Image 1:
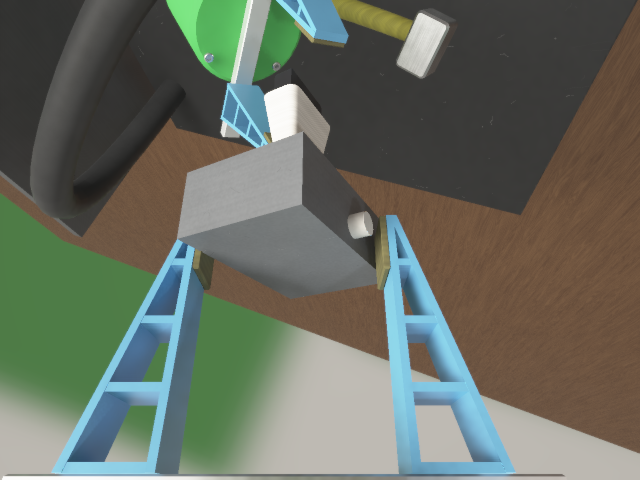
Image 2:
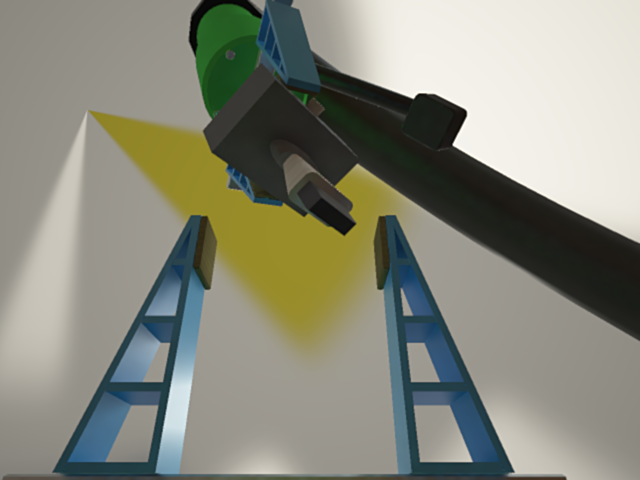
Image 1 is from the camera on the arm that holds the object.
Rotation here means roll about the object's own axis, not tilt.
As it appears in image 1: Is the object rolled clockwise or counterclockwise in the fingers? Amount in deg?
Counterclockwise, 28.3°
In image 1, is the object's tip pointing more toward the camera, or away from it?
Away
